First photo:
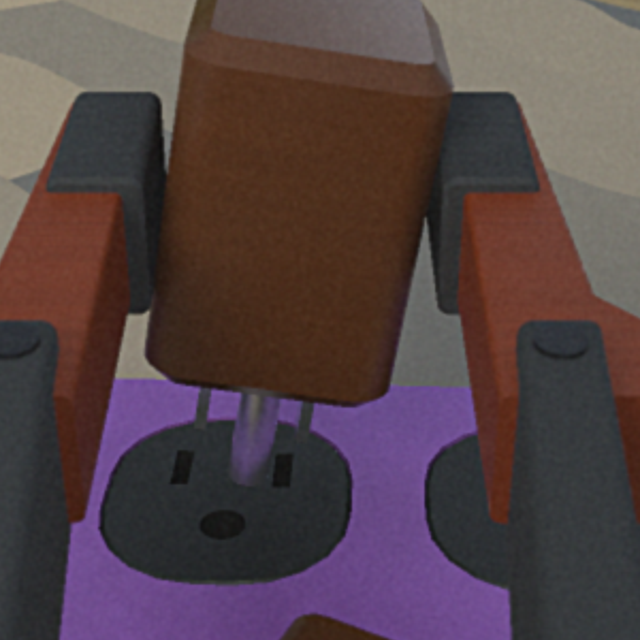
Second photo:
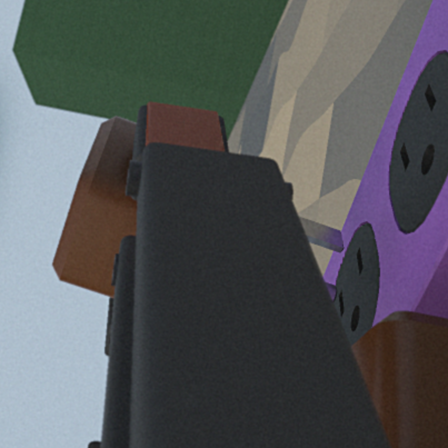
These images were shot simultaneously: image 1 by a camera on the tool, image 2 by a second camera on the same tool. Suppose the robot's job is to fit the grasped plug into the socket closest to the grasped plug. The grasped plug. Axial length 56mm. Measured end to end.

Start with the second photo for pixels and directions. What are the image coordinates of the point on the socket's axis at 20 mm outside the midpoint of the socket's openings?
[259, 280]
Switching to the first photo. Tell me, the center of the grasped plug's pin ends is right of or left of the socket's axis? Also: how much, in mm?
2.7 mm right
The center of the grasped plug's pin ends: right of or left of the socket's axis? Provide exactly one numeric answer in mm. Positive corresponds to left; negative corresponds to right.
-2.7
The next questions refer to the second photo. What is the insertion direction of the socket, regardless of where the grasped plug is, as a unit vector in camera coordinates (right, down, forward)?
[0.98, 0.19, 0.00]
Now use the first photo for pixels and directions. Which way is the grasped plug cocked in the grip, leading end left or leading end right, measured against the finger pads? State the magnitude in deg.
9 deg left
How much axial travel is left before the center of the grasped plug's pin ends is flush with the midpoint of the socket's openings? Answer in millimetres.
5.3 mm
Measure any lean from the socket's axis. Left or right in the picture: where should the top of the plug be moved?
Left
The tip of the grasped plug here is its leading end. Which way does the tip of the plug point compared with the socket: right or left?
Left
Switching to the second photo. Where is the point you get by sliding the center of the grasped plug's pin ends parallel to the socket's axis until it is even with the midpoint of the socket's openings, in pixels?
[355, 283]
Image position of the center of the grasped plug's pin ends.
[330, 278]
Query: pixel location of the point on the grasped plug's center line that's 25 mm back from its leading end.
[220, 241]
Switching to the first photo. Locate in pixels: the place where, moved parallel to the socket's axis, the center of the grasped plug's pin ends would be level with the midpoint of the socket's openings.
[250, 483]
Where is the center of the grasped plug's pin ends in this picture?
[249, 447]
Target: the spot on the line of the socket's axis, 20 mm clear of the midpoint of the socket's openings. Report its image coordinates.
[223, 353]
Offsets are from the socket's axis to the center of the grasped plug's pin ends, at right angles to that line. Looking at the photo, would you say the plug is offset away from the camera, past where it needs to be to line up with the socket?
Yes
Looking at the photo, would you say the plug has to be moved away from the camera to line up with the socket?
No
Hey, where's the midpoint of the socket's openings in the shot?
[228, 493]
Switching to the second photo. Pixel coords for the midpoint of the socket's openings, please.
[352, 298]
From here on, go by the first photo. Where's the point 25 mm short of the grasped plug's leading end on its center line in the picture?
[279, 269]
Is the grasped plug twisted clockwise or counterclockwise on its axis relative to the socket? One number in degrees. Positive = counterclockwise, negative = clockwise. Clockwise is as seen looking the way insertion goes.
3
